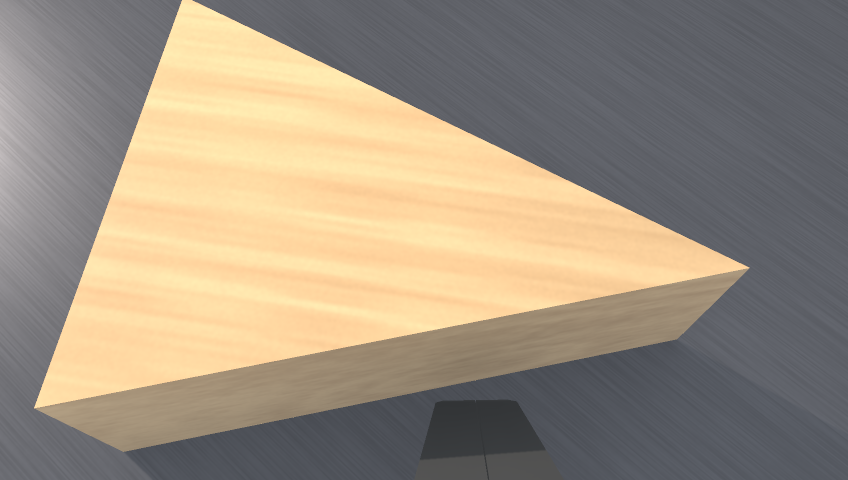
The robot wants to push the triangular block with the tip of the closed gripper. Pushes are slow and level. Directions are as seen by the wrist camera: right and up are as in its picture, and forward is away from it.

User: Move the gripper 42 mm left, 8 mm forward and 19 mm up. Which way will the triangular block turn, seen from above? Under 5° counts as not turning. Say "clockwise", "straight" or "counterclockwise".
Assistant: clockwise

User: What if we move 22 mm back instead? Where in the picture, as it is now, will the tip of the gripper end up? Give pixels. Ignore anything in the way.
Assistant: (486, 448)

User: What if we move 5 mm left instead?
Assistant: (446, 411)

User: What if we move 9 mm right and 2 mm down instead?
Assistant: (529, 421)

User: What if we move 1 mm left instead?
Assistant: (468, 411)
